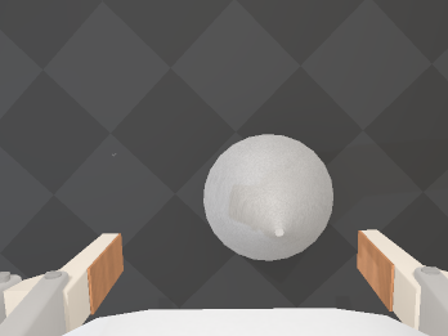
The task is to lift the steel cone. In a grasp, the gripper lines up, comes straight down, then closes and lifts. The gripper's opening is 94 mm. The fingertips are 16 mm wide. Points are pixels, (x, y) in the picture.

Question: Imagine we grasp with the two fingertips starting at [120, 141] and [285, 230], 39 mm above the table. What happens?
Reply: A finger hits the steel cone on the way in.
